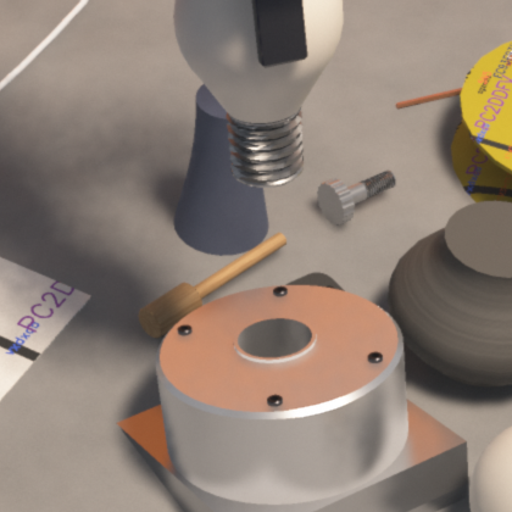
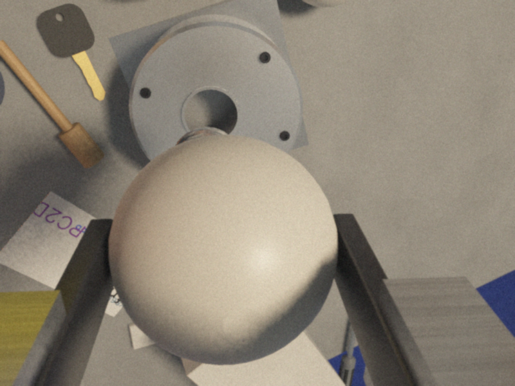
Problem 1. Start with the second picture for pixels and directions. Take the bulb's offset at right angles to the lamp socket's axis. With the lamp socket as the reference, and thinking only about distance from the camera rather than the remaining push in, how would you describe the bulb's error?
Closer to the camera than the target
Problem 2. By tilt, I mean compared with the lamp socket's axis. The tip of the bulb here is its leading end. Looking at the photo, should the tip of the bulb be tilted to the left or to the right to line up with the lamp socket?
To the right.
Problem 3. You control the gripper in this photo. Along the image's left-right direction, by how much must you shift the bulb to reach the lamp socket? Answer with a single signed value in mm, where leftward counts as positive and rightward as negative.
-2.3 mm
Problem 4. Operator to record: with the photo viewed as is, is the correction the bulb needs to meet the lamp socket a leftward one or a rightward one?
Rightward
